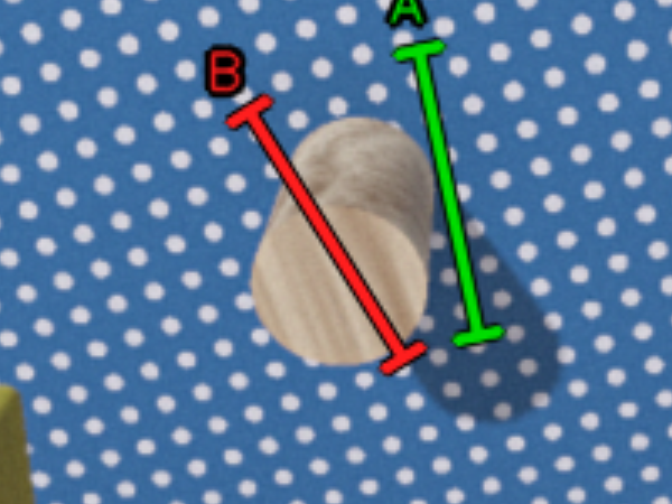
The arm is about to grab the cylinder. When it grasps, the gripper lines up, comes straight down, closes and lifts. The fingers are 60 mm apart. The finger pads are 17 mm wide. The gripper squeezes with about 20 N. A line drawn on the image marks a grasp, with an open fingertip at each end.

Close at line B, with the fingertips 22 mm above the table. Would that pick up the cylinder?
Yes.
